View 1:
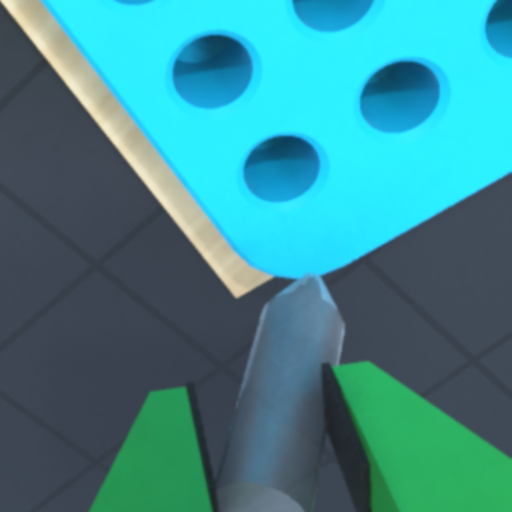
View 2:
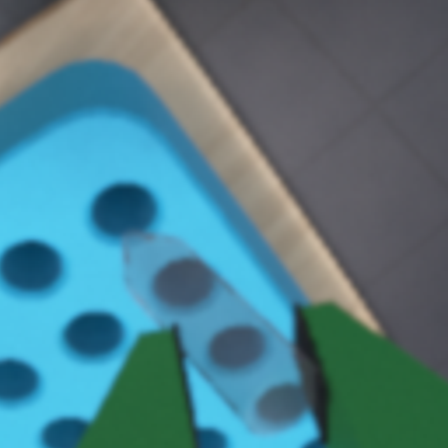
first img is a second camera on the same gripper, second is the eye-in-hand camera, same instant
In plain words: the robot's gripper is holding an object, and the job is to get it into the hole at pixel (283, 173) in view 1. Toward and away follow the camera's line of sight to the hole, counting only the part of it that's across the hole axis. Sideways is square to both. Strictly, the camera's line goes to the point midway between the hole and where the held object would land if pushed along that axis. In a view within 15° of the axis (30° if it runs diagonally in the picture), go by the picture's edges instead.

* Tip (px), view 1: (312, 280)
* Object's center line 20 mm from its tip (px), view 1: (288, 382)
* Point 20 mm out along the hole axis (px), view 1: (316, 247)
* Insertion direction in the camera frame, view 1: [0.00, -0.49, 0.87]
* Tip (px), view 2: (129, 238)
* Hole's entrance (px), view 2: (124, 214)
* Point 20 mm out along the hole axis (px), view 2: (135, 289)
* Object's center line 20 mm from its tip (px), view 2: (197, 309)
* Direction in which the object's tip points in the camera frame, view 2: [-0.35, -0.38, 0.86]
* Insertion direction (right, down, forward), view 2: [0.00, -0.49, 0.87]
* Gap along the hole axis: 17.1 mm
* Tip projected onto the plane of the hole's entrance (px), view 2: (120, 177)
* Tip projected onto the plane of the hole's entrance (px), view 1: (284, 214)
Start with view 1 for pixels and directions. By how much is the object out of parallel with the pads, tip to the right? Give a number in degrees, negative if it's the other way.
21
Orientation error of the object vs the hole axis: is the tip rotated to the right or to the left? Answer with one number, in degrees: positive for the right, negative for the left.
20
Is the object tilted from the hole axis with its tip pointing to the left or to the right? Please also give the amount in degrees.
20° right
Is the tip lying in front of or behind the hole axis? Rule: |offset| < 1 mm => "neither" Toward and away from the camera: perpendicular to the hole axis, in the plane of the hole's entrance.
Behind
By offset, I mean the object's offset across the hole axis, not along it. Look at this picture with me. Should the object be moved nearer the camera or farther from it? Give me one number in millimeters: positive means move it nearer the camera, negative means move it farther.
+6.7 mm
